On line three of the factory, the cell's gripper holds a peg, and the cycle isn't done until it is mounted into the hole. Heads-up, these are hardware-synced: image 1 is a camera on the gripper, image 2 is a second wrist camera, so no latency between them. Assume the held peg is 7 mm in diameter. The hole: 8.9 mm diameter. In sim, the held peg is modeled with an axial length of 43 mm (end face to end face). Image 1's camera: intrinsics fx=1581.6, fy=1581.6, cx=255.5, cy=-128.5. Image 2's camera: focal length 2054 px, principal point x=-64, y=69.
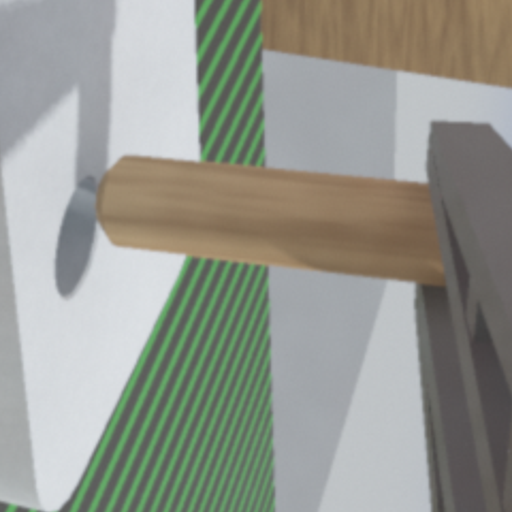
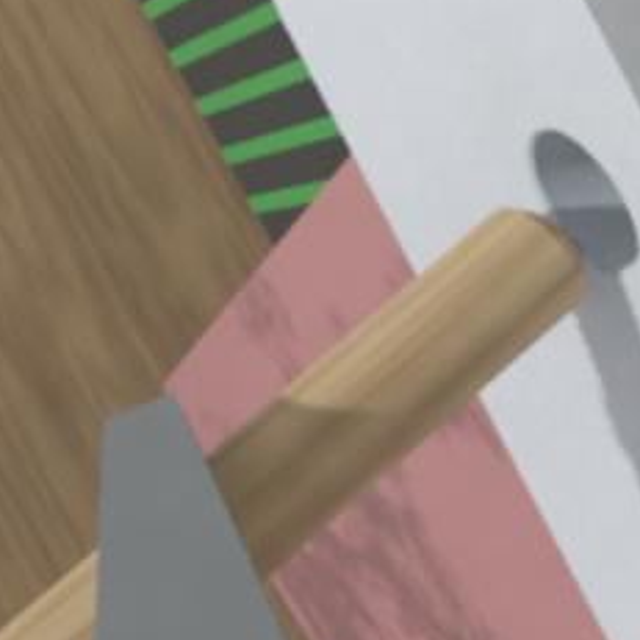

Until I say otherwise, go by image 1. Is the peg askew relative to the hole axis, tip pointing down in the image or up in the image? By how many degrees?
4 degrees down
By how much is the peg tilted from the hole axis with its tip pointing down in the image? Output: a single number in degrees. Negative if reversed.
4
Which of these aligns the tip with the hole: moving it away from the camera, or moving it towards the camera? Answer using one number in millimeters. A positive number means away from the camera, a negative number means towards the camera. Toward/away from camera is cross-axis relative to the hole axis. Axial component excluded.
-0.8
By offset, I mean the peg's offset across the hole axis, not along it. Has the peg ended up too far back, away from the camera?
Yes
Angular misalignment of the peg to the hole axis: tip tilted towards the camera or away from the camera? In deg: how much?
8 degrees away
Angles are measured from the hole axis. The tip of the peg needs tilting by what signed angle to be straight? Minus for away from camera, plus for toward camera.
+8°
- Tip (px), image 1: x=109, y=198
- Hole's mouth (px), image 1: x=78, y=237
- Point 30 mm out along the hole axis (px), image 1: x=473, y=314
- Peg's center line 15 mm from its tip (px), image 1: x=293, y=218
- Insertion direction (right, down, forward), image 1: [-0.96, -0.12, 0.25]
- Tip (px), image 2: x=552, y=243
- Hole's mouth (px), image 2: x=581, y=201
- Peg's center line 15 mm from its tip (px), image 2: x=363, y=406
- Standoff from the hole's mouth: 1.5 mm
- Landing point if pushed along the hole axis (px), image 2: x=572, y=231
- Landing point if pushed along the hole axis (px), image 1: x=91, y=195
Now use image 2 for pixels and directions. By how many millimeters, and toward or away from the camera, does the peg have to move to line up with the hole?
3.1 mm toward the camera.
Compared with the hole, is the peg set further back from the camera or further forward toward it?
Further back
